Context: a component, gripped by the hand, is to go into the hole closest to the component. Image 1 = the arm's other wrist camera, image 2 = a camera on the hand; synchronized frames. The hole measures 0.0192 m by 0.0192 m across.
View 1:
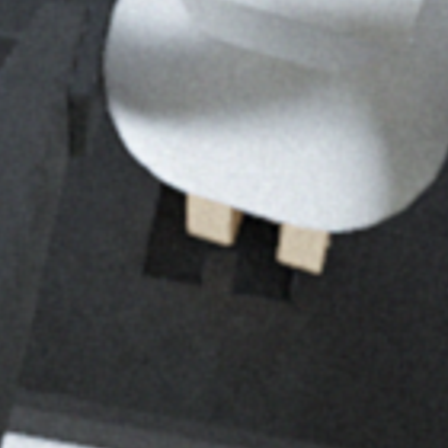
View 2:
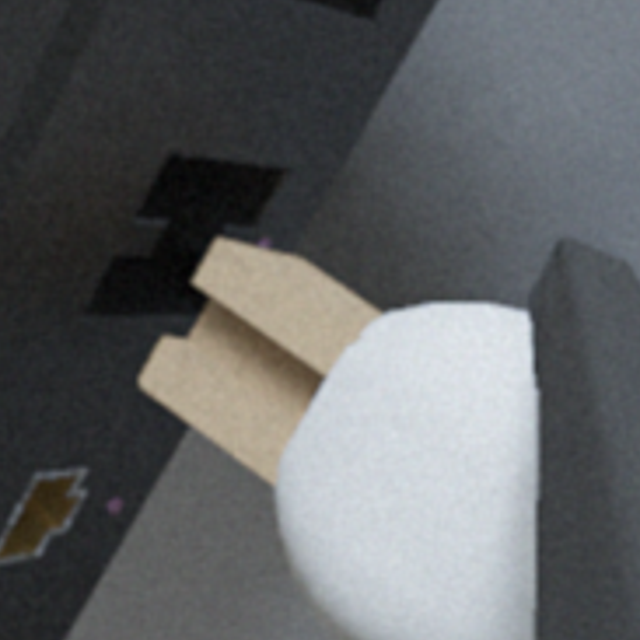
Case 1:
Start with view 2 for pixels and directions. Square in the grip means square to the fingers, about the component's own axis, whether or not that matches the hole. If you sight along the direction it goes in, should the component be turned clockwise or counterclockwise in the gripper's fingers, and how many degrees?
Counterclockwise, 16 degrees
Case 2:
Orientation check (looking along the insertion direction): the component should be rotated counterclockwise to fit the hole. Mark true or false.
True
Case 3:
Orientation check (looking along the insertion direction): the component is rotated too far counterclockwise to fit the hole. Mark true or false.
False
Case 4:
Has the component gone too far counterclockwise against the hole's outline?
No
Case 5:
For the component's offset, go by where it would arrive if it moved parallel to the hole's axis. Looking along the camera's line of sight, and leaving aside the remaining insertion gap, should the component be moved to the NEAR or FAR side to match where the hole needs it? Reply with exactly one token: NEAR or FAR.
NEAR
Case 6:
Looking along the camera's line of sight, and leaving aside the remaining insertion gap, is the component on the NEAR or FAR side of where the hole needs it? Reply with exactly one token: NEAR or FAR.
FAR
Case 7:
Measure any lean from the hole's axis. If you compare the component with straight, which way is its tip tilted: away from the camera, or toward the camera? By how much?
Toward the camera, 2 degrees
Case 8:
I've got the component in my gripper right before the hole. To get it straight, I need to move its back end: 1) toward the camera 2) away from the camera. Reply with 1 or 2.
1
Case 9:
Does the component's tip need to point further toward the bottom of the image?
No
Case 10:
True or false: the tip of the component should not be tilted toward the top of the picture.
False
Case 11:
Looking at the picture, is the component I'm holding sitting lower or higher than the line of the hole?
lower
